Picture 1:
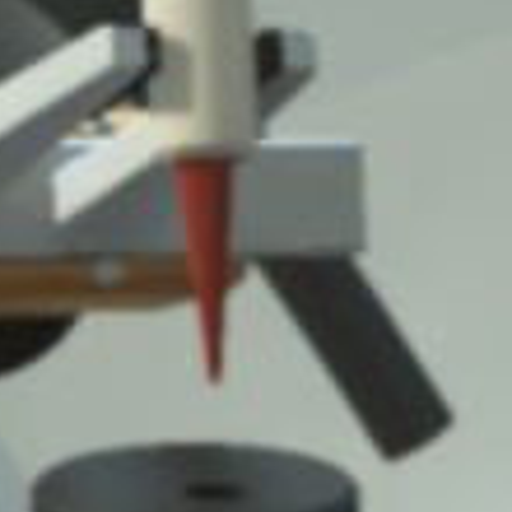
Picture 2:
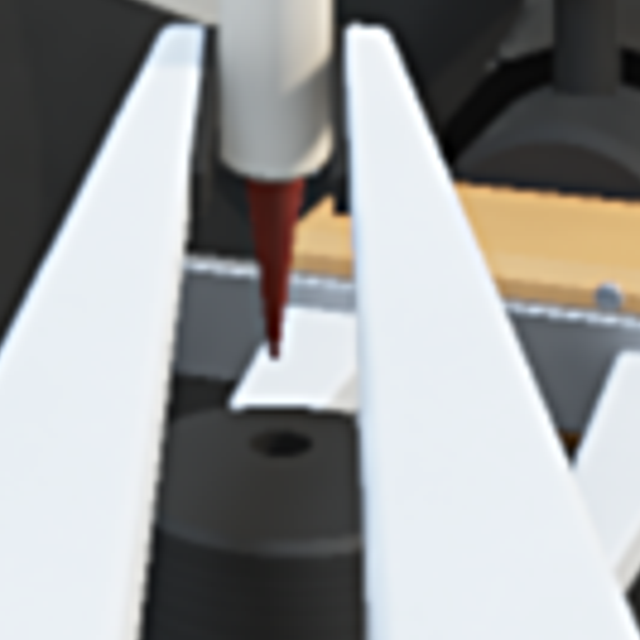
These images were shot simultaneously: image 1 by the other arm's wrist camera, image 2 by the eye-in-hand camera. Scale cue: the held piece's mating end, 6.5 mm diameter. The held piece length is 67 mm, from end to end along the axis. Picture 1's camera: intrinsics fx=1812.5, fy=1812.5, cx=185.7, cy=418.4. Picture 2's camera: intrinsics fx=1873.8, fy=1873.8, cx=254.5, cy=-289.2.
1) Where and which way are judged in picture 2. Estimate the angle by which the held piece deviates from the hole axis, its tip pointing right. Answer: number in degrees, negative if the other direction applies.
1
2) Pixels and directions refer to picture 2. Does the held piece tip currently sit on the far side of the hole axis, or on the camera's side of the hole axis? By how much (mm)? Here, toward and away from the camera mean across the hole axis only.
Camera's side, 3.3 mm
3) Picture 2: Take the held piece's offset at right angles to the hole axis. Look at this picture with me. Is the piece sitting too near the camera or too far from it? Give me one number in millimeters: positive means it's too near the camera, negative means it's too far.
+3.3 mm
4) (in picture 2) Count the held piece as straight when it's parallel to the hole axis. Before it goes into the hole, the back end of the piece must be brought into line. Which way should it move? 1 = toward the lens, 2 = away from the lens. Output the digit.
2
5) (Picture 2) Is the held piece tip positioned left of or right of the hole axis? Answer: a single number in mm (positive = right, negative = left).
-0.8
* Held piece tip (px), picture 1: (215, 384)
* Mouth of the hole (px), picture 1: (216, 491)
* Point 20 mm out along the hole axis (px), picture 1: (217, 302)
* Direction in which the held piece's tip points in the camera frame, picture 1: [0.04, 1.00, 0.00]
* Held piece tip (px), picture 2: (274, 357)
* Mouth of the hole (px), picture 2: (280, 443)
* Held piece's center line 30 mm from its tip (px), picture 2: (274, 102)
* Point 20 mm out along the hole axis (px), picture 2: (283, 262)
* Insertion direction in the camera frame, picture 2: [-0.02, 1.00, 0.03]
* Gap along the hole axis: 10.8 mm
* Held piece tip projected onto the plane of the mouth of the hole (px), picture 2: (272, 456)
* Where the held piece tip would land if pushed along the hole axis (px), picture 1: (214, 483)
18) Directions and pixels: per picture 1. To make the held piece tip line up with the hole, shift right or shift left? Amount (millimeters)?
Right, 0.2 mm
